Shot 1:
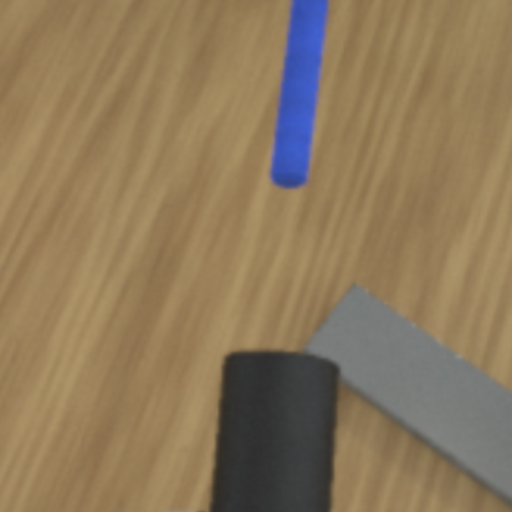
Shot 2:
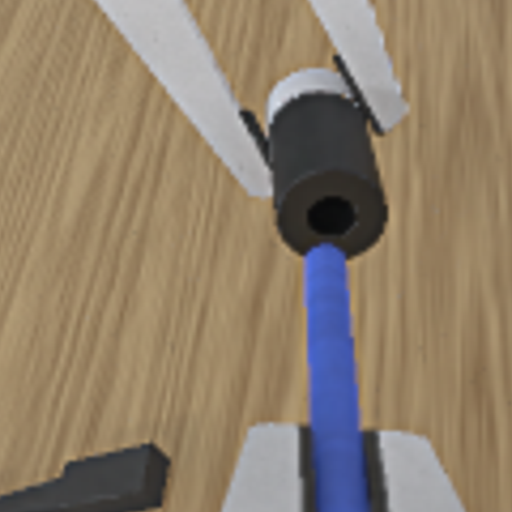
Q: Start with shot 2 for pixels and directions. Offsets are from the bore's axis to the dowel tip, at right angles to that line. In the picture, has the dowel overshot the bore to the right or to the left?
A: It has overshot to the left.

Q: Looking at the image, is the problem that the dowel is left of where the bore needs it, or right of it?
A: It's left of it.

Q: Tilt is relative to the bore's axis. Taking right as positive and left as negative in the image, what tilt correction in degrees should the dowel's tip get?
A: -3°

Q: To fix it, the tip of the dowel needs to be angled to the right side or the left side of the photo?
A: It needs to be angled to the left side.

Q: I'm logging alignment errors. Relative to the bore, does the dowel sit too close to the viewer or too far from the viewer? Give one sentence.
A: It sits too close to the viewer.

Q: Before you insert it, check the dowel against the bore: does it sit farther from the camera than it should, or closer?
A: Closer

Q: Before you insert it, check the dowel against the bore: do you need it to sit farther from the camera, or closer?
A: Farther
